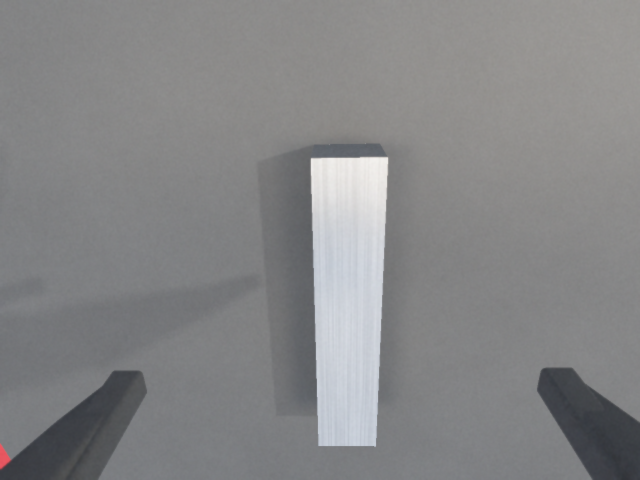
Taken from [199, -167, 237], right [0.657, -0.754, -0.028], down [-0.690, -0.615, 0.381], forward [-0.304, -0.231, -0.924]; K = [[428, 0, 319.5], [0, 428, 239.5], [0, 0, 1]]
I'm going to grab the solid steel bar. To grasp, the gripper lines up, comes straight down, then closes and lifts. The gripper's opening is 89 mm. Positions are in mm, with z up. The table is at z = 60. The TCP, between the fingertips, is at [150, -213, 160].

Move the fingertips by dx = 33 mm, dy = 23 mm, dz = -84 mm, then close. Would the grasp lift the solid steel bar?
No
